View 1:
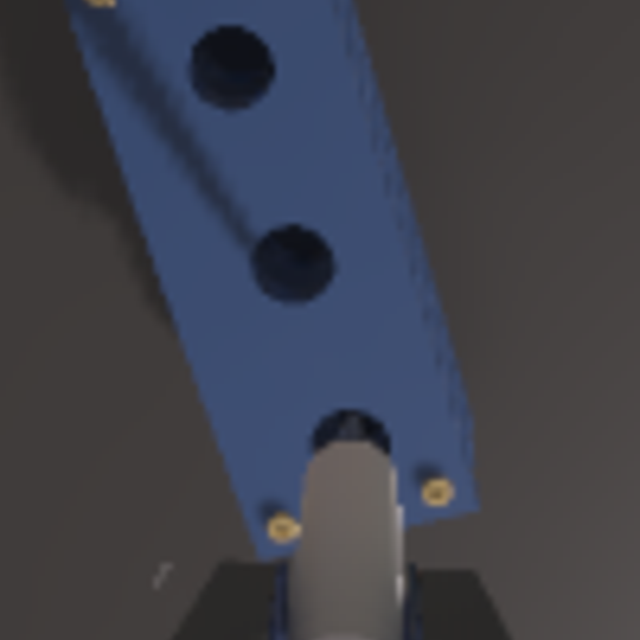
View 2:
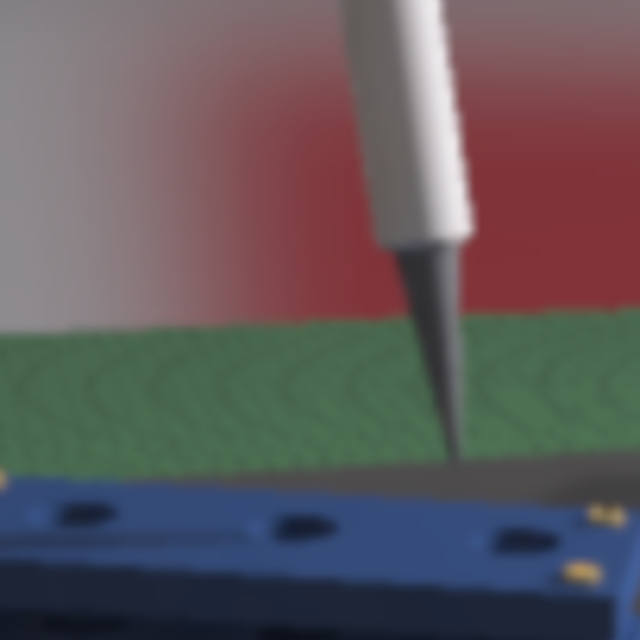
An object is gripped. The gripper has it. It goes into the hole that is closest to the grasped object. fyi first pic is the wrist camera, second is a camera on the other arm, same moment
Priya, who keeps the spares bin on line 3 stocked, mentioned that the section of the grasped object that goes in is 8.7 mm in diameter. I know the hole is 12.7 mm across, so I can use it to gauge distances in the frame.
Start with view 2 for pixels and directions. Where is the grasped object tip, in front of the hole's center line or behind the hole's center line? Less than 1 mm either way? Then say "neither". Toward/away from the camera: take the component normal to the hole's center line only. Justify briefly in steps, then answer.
View 2: tip at [456, 461], hole at [516, 541]
View 1: tip at [353, 419], hole at [350, 445]
Let g be the gap along the axis, d the offset away from view 2's camera, and s the offset to the right in view 2
s ≈ -8.1 mm
In view 2 it looks 10.5 mm out along the axis: 0.95 g + 0.3 d = 10.5
In view 1 it looks 0.1 mm across the axis (right is positive): 0.87 d + 0.5 s = 0.1
Solving: g = 9.5 mm, d = 4.8 mm
Answer: behind

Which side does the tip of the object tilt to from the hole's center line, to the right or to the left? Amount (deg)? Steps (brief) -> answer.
Tip at [456, 461]
50 mm back along its center line: [396, 60]
If it were straight, that would be at [447, 60]
The difference has a component of 51.9 px to the left
At about 8.02 px/mm, that's 51.9 / 8.02 = 6.5 mm
Its tail end leans asin(6.5 / 50) = 7° that way, so its tip points to the right
Answer: right, 7°

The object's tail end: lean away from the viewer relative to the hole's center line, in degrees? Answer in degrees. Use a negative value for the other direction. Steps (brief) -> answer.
If it were straight, the object would be seen about 75° from end-on
It's seen about 80° from end-on
Its tail end leans 80 - 75 = 5° away from the viewer, so its tip points toward the viewer
Answer: 5

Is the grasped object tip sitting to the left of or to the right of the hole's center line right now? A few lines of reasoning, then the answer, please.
Tip at [456, 461], hole at [516, 541]
Gap along the axis ≈ 9.6 mm
Pushed straight in, it lands at [457, 530]
Its miss has a component of 59.0 px to the left
Scale that way ≈ 7.26 px/mm
Offset = 59.0 / 7.26 = 8.1 mm
Answer: left
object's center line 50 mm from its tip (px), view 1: [348, 543]
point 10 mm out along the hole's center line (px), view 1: [348, 476]
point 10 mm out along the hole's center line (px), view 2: [516, 468]
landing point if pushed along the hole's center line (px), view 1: [354, 391]
